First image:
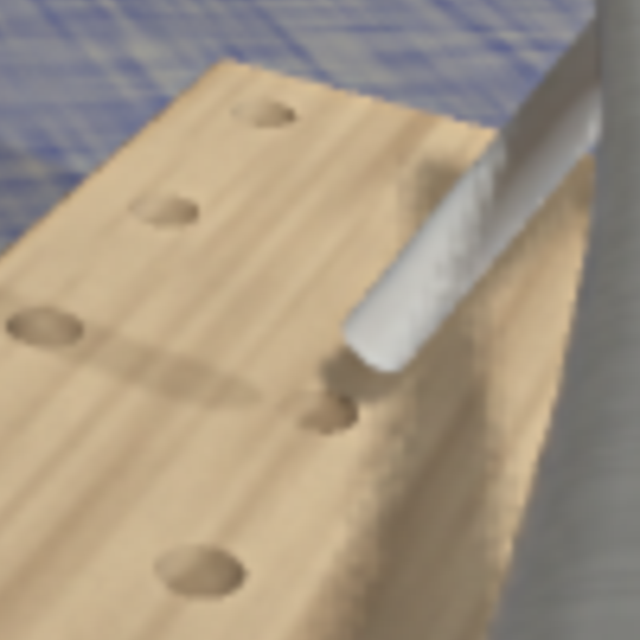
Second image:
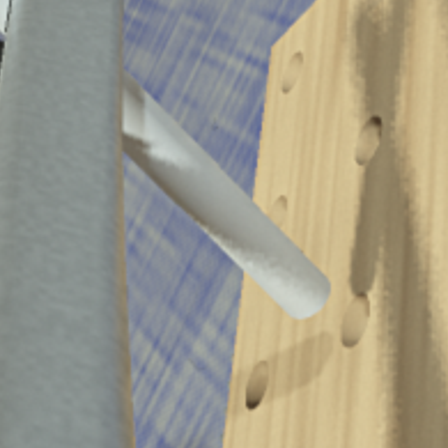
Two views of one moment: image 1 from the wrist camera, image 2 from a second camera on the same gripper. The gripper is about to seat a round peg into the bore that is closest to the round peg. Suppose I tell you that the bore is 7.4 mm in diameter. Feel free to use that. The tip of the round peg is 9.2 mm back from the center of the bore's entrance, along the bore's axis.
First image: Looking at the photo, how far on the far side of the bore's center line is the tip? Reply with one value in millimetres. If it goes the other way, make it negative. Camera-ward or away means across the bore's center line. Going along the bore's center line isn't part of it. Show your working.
The first image: tip at [372, 344], bore at [319, 411]
The second image: tip at [307, 295], bore at [355, 320]
Let g be the gap along the axis, d the offset away from the first image's camera, and s the offset to the right in the first image
s ≈ 3.9 mm
In the first image it looks 6.4 mm out along the axis: 0.84 g + 0.54 d - 0.01 s = 6.4
In the second image it looks -1.0 mm across the axis (down is positive): -0.71 d - 0.7 s = -1.0
Solving: g = 9.2 mm, d = -2.4 mm
Answer: -2.4
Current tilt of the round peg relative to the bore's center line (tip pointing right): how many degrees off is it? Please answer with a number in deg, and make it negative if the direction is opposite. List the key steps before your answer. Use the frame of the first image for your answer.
Tip at [372, 344]
20 mm back along its center line: [509, 181]
If it were straight, that would be at [401, 141]
The difference has a component of 112.2 px right
At about 11.86 px/mm, that's 112.2 / 11.86 = 9.5 mm
Its rear end leans asin(9.5 / 20) = 28° that way, so its tip points left
Answer: -28
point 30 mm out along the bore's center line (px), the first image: [358, 114]
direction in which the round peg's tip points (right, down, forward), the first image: [-0.59, 0.74, 0.34]
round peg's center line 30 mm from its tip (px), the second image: [165, 152]
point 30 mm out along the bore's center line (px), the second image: [144, 247]
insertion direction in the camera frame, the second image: [0.92, 0.34, 0.21]
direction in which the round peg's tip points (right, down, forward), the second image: [0.62, 0.63, 0.47]
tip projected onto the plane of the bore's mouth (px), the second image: [372, 318]
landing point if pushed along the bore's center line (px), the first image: [360, 431]
